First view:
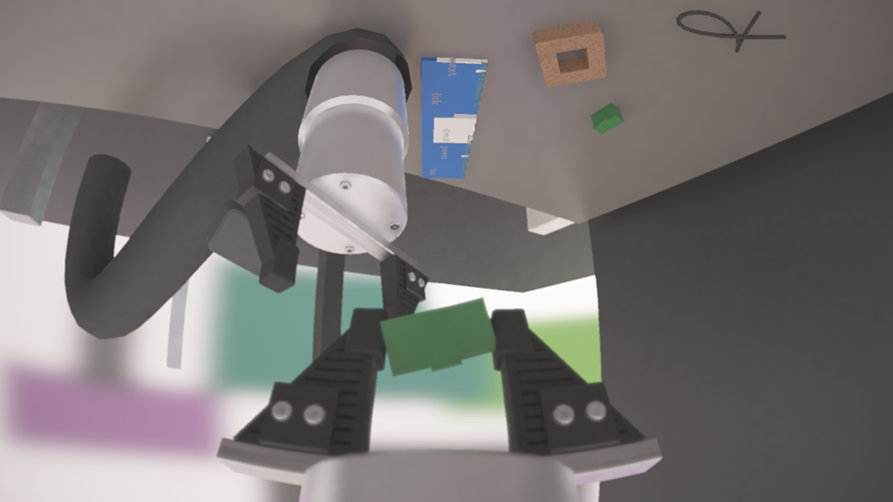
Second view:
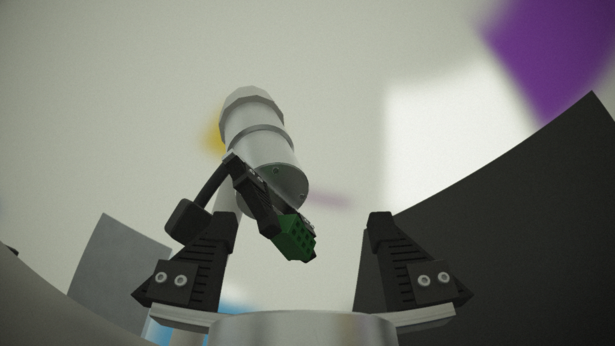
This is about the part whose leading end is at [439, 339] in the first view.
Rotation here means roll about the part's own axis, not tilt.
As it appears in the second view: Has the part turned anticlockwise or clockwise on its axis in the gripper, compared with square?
Clockwise

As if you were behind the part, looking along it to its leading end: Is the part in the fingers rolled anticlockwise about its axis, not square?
Yes

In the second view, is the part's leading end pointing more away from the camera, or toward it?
Toward
